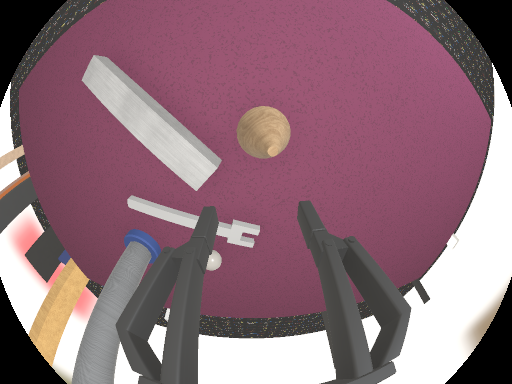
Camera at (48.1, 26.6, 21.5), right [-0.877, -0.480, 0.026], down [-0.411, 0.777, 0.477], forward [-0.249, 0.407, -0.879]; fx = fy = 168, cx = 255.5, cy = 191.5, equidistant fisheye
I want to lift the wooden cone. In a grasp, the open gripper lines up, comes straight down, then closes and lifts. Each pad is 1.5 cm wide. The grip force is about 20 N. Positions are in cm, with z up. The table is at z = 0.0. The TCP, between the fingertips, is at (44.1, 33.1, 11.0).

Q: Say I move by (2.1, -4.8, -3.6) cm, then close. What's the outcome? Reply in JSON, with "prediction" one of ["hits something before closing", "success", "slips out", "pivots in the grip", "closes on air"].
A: {"prediction": "success"}

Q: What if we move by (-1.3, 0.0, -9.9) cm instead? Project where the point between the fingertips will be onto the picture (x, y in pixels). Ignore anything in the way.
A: (263, 172)

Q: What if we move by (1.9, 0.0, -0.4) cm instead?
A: (236, 200)

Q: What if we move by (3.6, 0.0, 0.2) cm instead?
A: (213, 195)

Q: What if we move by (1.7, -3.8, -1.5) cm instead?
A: (261, 155)

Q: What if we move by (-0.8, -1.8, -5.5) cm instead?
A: (270, 171)

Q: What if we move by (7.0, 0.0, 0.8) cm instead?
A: (167, 179)

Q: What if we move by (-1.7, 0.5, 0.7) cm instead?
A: (273, 231)
